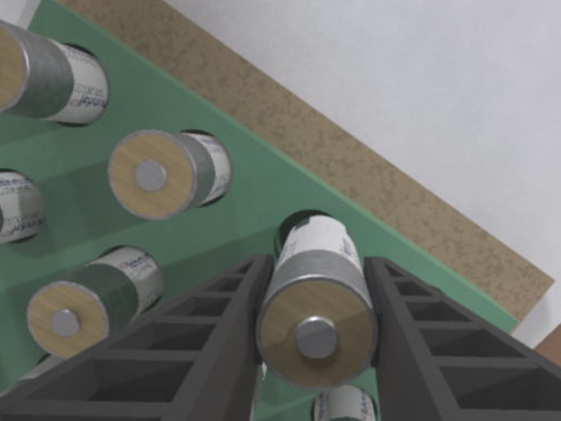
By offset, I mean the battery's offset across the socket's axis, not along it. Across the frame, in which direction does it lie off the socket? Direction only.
right
